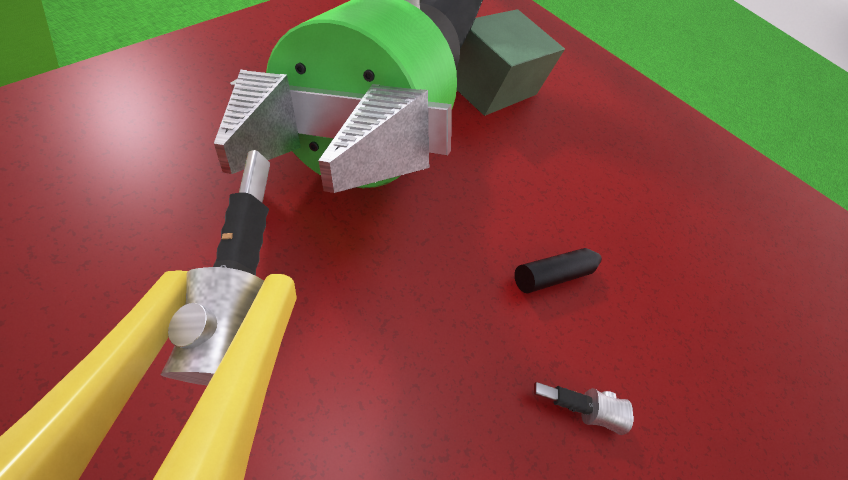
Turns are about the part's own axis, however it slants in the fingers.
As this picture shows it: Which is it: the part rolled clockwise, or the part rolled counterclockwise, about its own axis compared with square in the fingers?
counterclockwise
